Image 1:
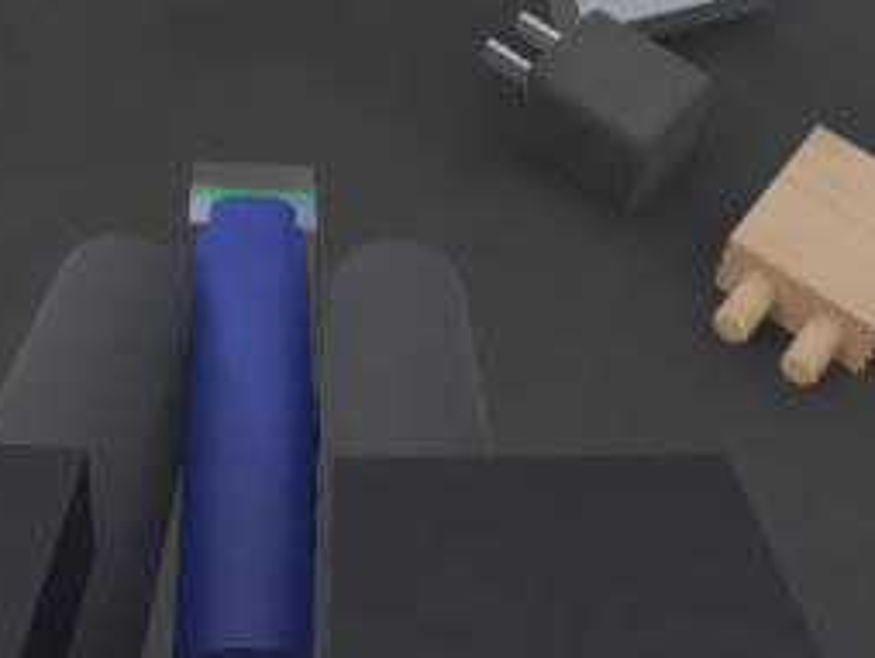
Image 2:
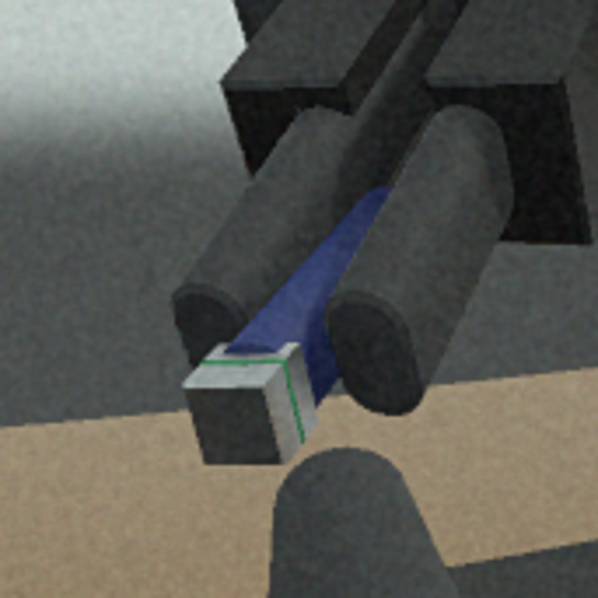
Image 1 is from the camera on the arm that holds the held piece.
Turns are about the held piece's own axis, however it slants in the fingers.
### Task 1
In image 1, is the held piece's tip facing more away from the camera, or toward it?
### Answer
away
